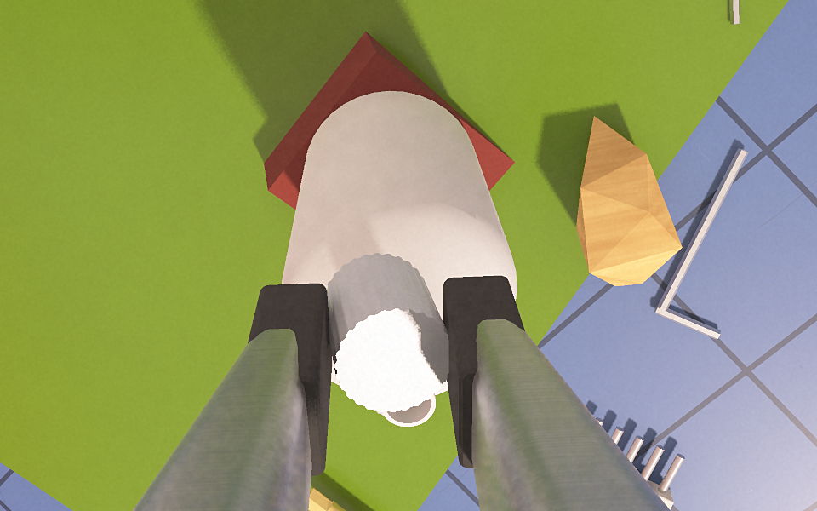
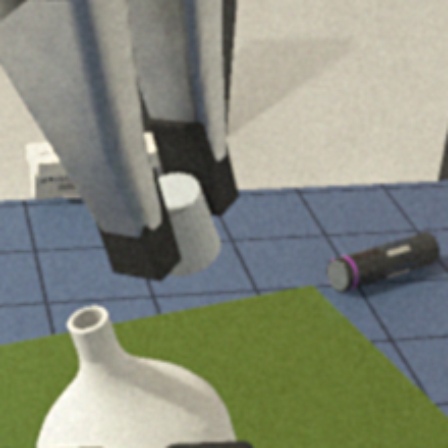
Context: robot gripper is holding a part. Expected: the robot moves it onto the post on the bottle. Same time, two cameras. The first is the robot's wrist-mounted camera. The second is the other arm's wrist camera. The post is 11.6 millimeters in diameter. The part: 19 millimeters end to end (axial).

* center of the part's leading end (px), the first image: (375, 301)
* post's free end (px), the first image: (408, 404)
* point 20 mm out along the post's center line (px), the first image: (412, 467)
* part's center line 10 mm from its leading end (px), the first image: (385, 331)
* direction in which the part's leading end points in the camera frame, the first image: [-0.18, -0.42, 0.89]
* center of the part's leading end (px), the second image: (188, 253)
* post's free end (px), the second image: (87, 319)
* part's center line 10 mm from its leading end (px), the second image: (176, 223)
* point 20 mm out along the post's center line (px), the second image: (66, 261)
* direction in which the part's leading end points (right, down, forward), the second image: [0.31, 0.63, 0.71]
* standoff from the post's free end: 25.5 mm
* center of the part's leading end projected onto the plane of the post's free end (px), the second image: (210, 330)
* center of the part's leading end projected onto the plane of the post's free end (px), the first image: (374, 236)

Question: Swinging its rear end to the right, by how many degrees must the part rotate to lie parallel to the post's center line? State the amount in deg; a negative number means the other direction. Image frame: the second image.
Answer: +5

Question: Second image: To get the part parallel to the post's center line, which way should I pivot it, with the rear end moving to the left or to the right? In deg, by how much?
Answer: right, 5°

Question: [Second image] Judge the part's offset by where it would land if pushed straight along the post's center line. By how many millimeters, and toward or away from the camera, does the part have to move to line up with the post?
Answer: 23.7 mm away from the camera.

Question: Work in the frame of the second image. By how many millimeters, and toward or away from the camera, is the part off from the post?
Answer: 23.7 mm toward the camera.

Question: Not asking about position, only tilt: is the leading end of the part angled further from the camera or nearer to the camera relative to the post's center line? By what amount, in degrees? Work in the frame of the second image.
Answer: further, 6°

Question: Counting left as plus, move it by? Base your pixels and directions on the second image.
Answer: 31.2 mm

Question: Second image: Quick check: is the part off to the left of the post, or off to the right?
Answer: It's off to the right.
